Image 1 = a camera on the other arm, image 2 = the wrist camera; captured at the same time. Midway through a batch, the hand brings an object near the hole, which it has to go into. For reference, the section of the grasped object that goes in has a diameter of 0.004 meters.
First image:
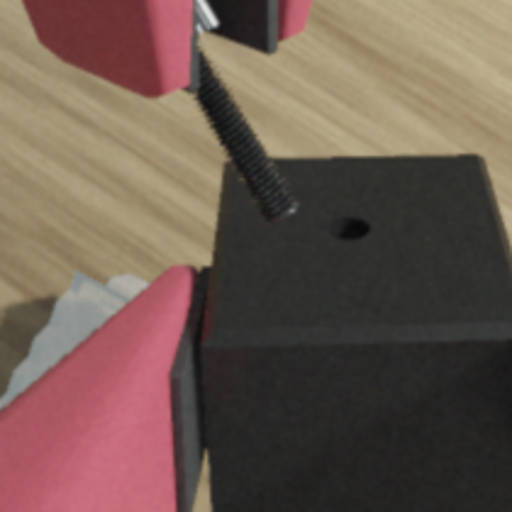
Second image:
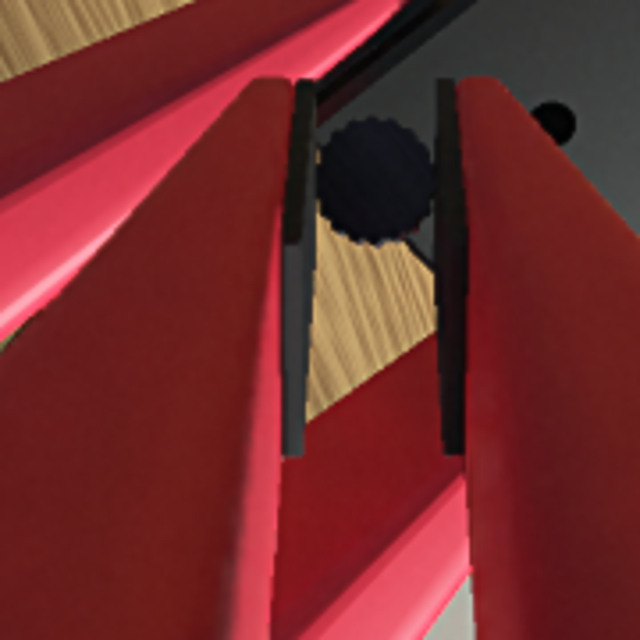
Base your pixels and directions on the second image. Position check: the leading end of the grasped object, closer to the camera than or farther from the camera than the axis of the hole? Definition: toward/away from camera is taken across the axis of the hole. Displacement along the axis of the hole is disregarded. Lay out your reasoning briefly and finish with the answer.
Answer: The second image: tip at (400, 207), hole at (551, 124)
The first image: tip at (283, 214), hole at (349, 228)
Let g be the gap along the axis, d the offset away from the second image's camera, and s the offset to the right in the second image
s ≈ -14.8 mm
In the second image it looks 4.3 mm out along the axis: 0.45 g + 0.89 d + 0.09 s = 4.3
In the first image it looks 1.4 mm out along the axis: 0.84 g - 0.28 d + 0.46 s = 1.4
Solving: g = 10.2 mm, d = 1.2 mm
Final answer: Farther

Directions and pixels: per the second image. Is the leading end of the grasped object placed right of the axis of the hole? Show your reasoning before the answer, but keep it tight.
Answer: Tip at (400, 207), hole at (551, 124)
Gap along the axis ≈ 10.1 mm
Pushed straight in, it lands at (399, 153)
Its miss has a component of 154.8 px left
Scale that way ≈ 10.47 px/mm
Offset = 154.8 / 10.47 = 14.8 mm
Final answer: No

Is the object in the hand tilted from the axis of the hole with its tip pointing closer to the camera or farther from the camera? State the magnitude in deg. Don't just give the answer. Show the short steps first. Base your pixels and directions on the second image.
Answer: Tip at (400, 207)
20 mm back along its center line: (376, 183)
If it were straight, that would be at (403, 337)
The difference has a component of 131.4 px closer to the camera
At about 11.58 px/mm, that's 131.4 / 11.58 = 11.3 mm
Its rear end leans asin(11.3 / 20) = 34° that way, so its tip points farther from the camera
Final answer: 34 degrees farther
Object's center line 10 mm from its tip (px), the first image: (231, 129)
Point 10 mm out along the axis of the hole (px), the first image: (349, 151)
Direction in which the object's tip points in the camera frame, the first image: [0.50, 0.86, 0.09]
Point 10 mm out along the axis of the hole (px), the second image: (562, 176)
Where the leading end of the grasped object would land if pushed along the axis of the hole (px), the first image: (285, 298)
